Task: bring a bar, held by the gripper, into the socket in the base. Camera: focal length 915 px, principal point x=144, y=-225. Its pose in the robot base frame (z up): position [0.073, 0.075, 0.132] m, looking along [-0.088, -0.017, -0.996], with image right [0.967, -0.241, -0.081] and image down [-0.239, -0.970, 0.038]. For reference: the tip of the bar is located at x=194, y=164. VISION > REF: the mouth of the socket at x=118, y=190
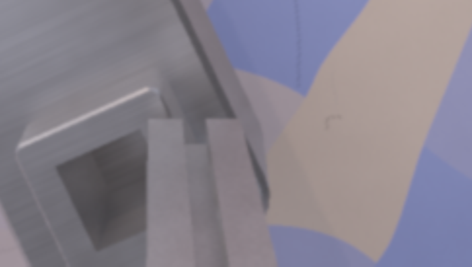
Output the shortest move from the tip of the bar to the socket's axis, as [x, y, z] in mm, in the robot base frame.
[-13.6, -2.2, 0.0]
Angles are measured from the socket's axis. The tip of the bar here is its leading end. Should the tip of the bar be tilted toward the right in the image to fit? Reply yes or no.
yes
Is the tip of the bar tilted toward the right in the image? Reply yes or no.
no
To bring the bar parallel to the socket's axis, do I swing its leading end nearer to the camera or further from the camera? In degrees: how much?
Nearer, 3°
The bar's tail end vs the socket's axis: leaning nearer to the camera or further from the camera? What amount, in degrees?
Nearer, 3°
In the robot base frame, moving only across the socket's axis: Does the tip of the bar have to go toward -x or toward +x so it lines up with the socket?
-x
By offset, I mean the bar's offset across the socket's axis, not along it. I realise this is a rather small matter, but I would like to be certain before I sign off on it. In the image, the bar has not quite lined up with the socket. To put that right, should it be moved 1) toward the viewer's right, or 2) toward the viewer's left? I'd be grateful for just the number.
2
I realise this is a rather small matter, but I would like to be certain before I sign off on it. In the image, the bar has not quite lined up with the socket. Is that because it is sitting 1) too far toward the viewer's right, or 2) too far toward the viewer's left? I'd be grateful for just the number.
1
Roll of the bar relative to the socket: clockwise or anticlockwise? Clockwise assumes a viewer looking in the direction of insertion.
Clockwise
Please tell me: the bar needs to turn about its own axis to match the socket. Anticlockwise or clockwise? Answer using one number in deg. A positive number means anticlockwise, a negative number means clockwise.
26
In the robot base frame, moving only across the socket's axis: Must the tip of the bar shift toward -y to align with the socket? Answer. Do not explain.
Yes
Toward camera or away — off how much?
7 mm toward the camera.
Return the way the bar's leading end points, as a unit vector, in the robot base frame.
[-0.08, -0.02, -1.00]
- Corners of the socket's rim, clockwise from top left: x=54, y=166, x=140, y=128, x=181, y=215, x=96, y=252
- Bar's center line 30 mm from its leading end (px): x=204, y=261
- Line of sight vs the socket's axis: 27°
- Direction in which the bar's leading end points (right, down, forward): [0.01, 0.00, 1.00]
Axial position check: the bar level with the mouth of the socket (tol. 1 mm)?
Yes
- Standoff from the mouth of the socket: 0.001 m
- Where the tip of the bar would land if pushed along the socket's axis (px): x=194, y=161
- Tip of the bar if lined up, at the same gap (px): x=117, y=193
